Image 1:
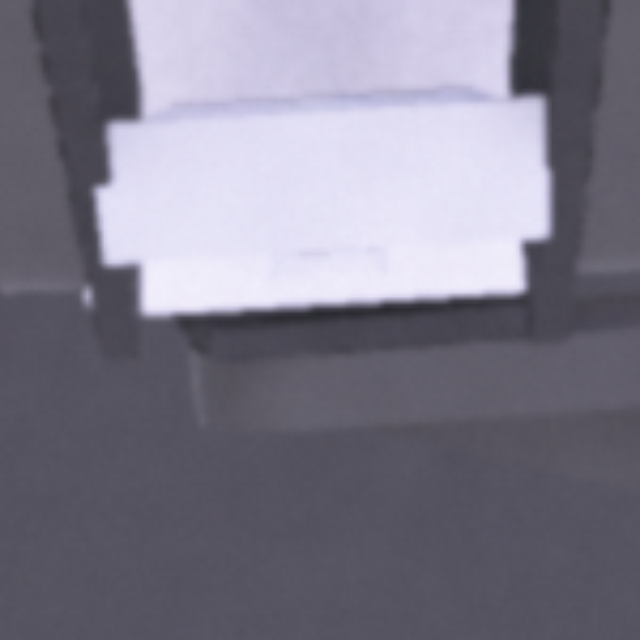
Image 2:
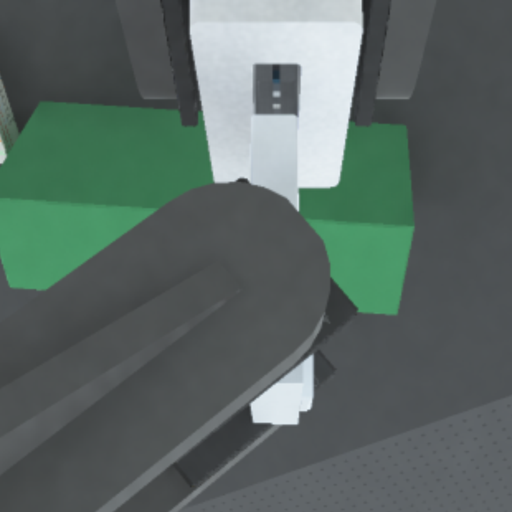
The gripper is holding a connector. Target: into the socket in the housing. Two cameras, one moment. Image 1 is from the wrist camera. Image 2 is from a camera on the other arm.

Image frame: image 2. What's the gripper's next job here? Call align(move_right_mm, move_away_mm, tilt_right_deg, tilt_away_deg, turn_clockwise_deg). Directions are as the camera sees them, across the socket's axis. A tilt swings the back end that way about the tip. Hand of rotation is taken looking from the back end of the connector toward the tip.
align(0.2, 0.0, 0, 0, 0)

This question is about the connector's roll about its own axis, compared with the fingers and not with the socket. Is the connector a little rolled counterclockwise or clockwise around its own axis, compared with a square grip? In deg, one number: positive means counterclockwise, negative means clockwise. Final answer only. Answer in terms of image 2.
1.4
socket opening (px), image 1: (322,147)
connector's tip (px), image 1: (322,147)
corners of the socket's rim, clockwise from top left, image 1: (160,105), (478,86), (480,187), (170,206)
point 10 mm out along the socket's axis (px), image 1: (322,157)
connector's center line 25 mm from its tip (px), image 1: (322,180)
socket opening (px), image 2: (276,119)
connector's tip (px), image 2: (274,162)
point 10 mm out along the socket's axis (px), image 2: (276,207)
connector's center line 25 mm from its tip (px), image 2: (275,392)
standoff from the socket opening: 4.9 mm
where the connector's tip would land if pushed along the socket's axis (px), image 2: (274,119)
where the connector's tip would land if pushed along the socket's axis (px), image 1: (322,142)

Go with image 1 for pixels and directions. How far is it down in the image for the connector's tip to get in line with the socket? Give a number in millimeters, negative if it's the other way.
0.2

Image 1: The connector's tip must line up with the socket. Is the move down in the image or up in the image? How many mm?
down, 0.2 mm
